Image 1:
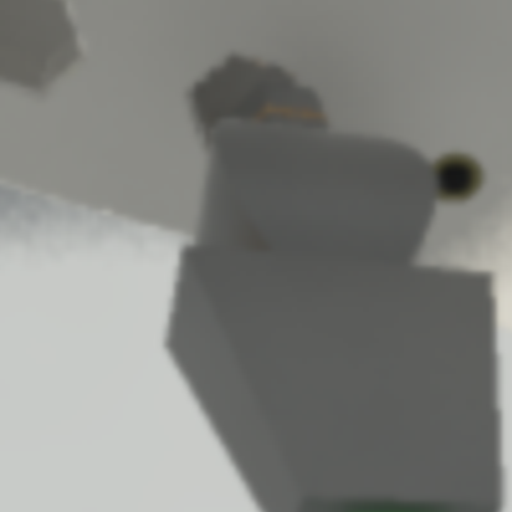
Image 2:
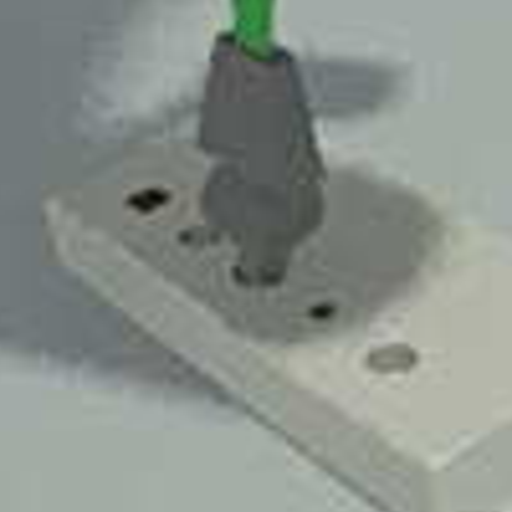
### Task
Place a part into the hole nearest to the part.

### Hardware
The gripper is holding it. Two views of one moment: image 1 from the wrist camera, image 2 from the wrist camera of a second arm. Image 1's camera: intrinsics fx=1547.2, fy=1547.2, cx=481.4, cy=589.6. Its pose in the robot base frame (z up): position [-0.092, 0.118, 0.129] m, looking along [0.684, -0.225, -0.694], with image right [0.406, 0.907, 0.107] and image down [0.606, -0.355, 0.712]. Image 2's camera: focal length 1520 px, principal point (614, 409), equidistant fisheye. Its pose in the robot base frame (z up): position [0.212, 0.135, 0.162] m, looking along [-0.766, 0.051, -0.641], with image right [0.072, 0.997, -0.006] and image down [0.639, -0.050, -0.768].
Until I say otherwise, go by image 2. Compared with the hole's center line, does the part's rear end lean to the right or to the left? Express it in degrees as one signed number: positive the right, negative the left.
5
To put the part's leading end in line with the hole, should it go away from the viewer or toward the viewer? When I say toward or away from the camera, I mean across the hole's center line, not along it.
away
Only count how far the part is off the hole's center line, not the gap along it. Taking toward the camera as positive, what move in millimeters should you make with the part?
-2.3 mm
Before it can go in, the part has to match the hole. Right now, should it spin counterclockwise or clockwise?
clockwise
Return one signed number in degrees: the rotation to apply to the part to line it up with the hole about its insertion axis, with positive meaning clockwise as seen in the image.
7
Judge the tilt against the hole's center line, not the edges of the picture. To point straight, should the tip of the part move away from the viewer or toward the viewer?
toward
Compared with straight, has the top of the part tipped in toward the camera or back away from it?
It has tipped 7 degrees in toward the camera.
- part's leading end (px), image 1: (277, 126)
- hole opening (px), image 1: (248, 112)
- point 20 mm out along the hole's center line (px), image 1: (249, 234)
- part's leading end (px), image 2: (266, 272)
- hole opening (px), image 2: (258, 270)
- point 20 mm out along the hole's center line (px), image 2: (244, 183)
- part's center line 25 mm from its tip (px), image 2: (260, 168)
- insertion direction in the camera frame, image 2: [0.01, 0.77, 0.64]
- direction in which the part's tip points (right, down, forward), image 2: [-0.11, 0.70, 0.71]
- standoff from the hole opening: 0.9 mm
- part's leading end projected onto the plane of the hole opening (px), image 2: (266, 276)
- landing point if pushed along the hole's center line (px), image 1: (277, 121)
